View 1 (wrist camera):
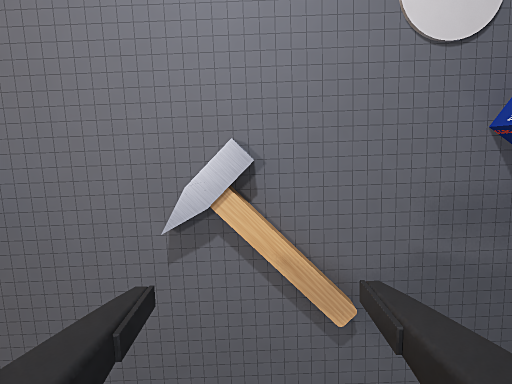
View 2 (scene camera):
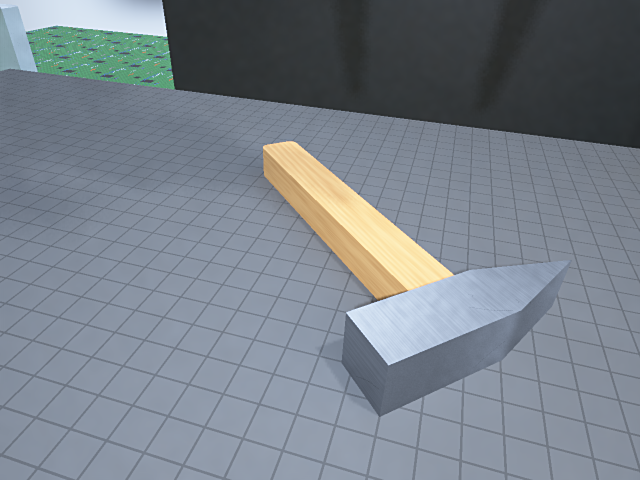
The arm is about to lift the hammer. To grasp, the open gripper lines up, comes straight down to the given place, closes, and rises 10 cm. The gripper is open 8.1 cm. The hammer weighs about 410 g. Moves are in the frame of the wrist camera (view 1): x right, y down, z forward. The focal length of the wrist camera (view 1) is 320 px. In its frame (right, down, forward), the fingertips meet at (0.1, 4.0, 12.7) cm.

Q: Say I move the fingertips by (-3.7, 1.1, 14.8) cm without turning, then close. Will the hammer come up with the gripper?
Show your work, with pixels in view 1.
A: Open fingertips: (165, 252) and (260, 249)
Their height above the table: 1.6 cm
Way in: a finger hits the hammer at (260, 254).
Answer: No

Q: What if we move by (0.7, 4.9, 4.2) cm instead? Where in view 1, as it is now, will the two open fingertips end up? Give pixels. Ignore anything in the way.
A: (194, 362) and (347, 358)

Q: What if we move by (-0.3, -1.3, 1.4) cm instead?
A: (158, 255) and (342, 251)

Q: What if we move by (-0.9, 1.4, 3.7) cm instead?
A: (159, 300) and (318, 296)
